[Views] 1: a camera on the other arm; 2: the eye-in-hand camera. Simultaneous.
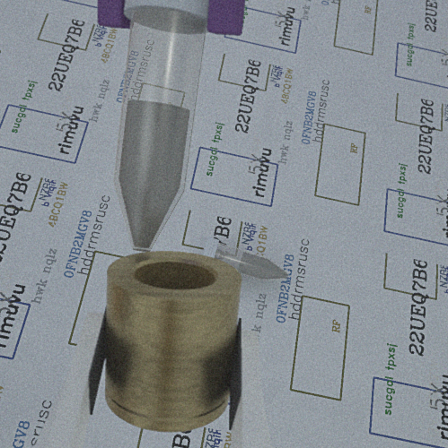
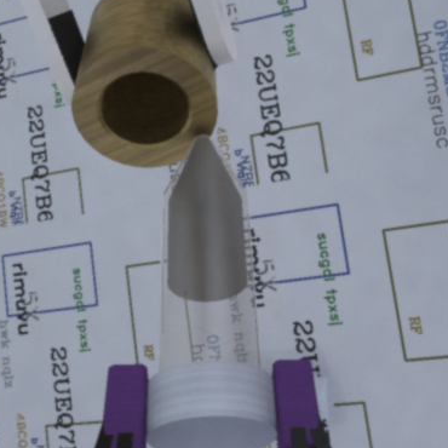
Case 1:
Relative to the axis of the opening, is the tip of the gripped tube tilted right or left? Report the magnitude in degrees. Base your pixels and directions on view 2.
Left, 1 deg
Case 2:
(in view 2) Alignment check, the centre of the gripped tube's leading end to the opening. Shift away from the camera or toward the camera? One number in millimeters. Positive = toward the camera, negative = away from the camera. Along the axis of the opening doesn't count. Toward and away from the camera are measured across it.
+6.4
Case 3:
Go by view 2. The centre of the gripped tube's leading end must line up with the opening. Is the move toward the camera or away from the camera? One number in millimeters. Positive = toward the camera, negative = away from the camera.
+6.4
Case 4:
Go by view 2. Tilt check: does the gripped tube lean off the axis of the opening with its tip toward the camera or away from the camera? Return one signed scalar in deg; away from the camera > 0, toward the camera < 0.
-12
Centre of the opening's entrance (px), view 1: [175, 272]
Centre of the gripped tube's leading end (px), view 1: [141, 250]
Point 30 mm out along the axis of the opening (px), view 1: [183, 142]
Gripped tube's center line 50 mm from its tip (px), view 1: [167, 42]
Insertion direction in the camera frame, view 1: [-0.08, 0.93, 0.35]
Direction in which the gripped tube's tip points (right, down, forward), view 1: [-0.14, 0.98, 0.16]
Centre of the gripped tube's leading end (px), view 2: [203, 141]
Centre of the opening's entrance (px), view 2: [145, 112]
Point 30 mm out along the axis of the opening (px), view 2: [136, 208]
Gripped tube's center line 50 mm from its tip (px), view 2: [209, 358]
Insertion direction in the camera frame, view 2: [-0.03, -0.63, 0.77]
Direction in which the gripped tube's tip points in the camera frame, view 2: [-0.03, -0.78, 0.63]
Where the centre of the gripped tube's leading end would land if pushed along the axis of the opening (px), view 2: [203, 137]
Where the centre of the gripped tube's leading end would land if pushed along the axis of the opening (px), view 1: [141, 254]
